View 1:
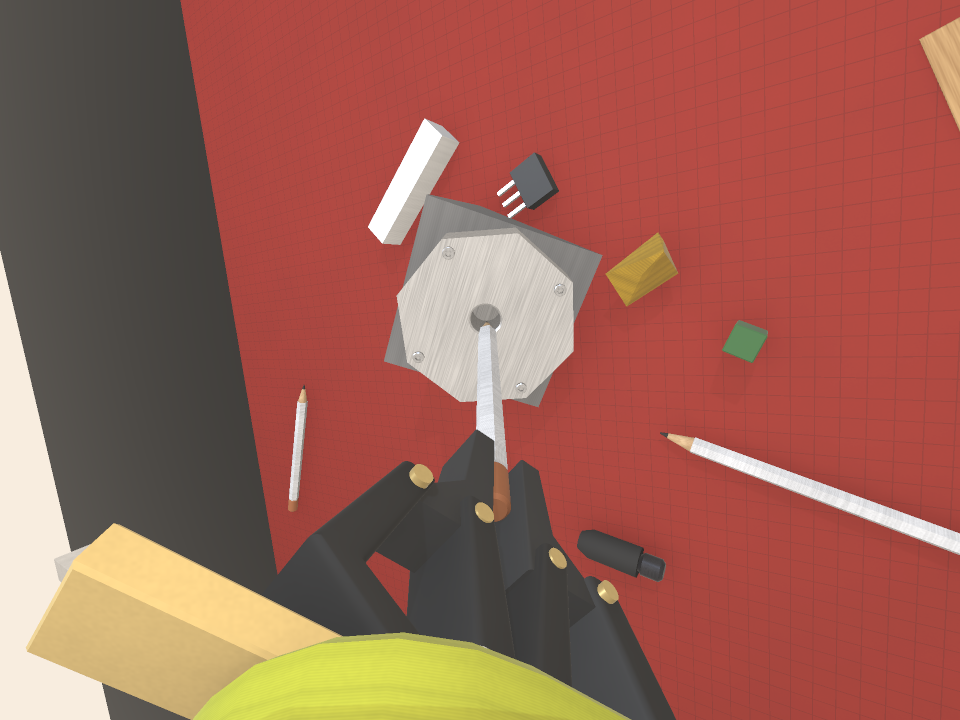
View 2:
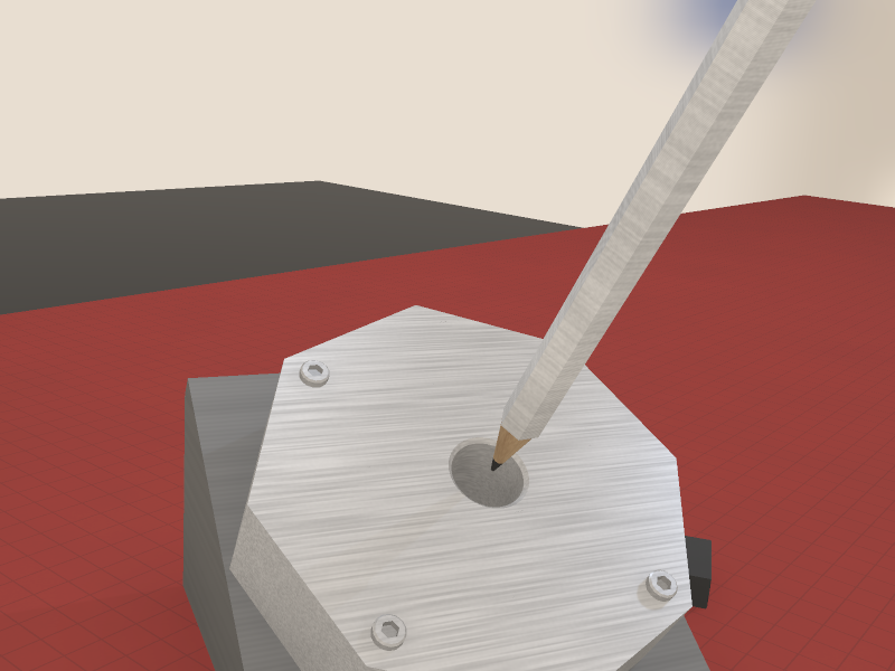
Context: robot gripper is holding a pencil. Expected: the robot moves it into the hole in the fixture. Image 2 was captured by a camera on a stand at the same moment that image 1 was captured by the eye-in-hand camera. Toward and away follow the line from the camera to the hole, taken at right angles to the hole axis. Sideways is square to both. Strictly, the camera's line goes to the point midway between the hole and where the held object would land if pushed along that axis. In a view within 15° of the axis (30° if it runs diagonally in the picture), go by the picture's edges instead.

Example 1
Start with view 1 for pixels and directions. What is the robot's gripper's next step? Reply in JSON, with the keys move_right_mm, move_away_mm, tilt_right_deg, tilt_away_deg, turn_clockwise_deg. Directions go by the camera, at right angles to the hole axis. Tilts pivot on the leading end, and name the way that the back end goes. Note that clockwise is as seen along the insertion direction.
{"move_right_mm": -0.8, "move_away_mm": -0.6, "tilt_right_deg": -1, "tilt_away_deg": 0, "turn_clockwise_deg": 0}
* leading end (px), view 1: [486, 322]
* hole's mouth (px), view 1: [485, 319]
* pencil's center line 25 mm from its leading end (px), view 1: [487, 338]
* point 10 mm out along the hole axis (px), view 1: [485, 325]
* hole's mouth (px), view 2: [489, 472]
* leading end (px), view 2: [492, 469]
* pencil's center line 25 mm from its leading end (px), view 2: [533, 401]
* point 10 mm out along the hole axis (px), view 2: [504, 445]
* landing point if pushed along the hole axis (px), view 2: [489, 475]
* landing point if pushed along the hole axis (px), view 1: [486, 320]
